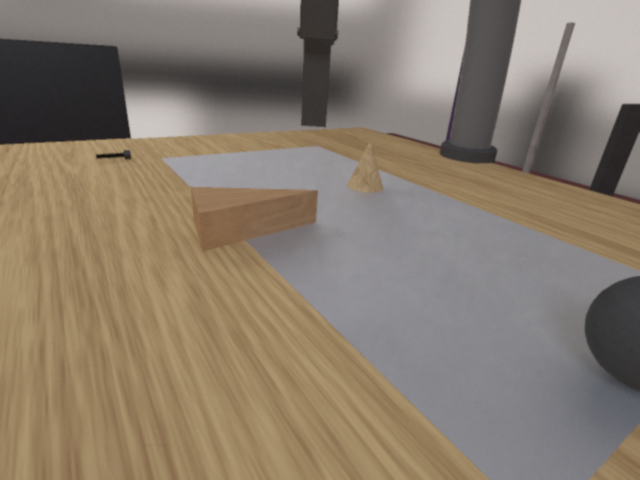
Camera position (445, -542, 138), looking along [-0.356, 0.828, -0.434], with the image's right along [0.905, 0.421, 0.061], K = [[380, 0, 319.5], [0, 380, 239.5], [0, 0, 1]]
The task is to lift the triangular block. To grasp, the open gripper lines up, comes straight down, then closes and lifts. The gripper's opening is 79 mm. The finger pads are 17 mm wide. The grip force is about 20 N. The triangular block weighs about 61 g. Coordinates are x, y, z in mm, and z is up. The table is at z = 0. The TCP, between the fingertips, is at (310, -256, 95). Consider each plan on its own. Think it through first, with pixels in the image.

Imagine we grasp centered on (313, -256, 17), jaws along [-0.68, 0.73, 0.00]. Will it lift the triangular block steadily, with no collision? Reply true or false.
Open fingertips: (301, 192) and (327, 225)
Their height above the table: 17 mm
Way in: clear.
The fingers overlap it by 14 mm from their tips.
Width at the pads: 7 mm
Once gripped, the pads press on it about 15° from head-on.
Weight: about 61 g
Center of mass: (239, 213), 63 mm horizontally from the middle of where it's gripped
The pads can hold that.
Answer: true

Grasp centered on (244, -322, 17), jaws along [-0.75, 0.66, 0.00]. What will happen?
Open fingertips: (195, 199) and (209, 235)
Their height above the table: 17 mm
Way in: clear.
The fingers overlap it by 15 mm from their tips.
Width at the pads: 61 mm
Once gripped, the pads press on it head-on.
Weight: about 61 g
Center of mass: (239, 213), 32 mm horizontally from the middle of where it's gripped
The pads can hold that.
Answer: It's held firmly, and lifts cleanly.

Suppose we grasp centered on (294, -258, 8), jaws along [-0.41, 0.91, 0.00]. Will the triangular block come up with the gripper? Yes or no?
Open fingertips: (288, 231) and (295, 198)
Their height above the table: 8 mm
Way in: clear.
The fingers overlap it by 23 mm from their tips.
Width at the pads: 23 mm
Once gripped, the pads press on it about 15° from head-on.
Weight: about 61 g
Center of mass: (239, 213), 45 mm horizontally from the middle of where it's gripped
The pads can hold that.
Answer: Yes
